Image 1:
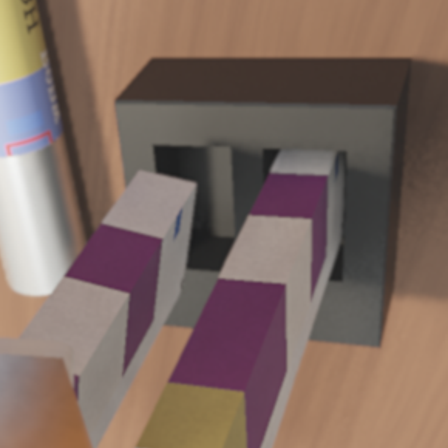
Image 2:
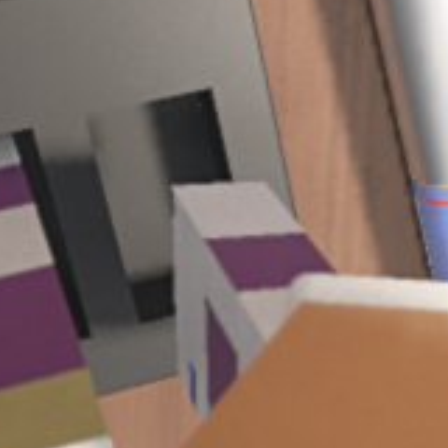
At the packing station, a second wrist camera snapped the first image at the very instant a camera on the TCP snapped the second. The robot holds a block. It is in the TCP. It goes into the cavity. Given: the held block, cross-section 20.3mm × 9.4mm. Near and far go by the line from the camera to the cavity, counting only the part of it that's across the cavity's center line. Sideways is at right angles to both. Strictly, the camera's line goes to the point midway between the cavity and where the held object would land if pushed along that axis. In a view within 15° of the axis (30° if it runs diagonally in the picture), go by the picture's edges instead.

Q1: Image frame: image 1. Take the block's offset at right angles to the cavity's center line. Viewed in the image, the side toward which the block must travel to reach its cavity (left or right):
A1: Right
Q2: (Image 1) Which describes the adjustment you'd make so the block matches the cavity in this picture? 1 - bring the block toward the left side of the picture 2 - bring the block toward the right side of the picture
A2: 2
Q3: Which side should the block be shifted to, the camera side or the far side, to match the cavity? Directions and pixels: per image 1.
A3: The far side, 2.4 mm.
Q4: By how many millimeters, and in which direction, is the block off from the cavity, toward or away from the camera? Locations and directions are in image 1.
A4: 2.4 mm toward the camera
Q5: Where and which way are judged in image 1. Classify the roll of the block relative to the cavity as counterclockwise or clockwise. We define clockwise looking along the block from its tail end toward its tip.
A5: clockwise
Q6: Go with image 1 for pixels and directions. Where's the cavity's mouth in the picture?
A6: [195, 211]
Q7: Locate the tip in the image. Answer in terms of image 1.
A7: [161, 232]
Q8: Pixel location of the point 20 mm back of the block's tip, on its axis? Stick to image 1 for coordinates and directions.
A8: [120, 298]
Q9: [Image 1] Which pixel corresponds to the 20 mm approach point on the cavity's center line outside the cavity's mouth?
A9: [161, 269]
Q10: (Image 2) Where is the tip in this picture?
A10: [220, 277]
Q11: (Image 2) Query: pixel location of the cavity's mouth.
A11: [175, 208]
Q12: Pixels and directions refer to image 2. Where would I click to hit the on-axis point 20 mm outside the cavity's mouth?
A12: [209, 266]
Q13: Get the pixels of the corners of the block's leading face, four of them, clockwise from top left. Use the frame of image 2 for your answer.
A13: [171, 186], [264, 181], [266, 363], [178, 371]
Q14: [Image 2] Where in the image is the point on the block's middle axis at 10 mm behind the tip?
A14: [240, 311]
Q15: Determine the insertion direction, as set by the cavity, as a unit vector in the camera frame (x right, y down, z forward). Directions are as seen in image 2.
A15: [-0.38, -0.37, 0.85]
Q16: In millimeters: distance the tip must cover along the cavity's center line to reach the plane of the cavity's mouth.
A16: 14.4 mm
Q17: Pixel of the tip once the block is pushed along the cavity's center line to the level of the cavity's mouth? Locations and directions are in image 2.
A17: [195, 235]
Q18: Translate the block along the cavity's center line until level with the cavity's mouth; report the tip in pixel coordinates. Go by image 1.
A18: [186, 191]
